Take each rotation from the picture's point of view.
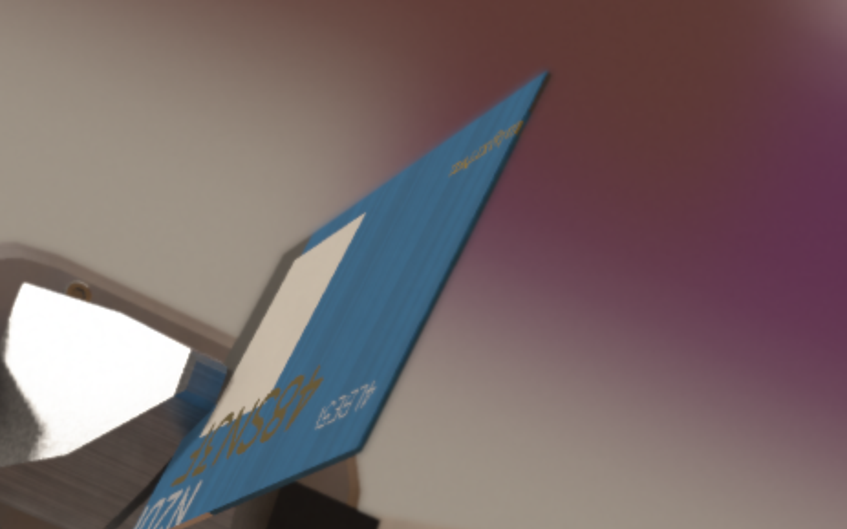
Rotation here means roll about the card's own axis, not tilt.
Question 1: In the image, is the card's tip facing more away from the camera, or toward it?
Toward
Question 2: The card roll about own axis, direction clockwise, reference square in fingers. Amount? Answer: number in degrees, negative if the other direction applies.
8
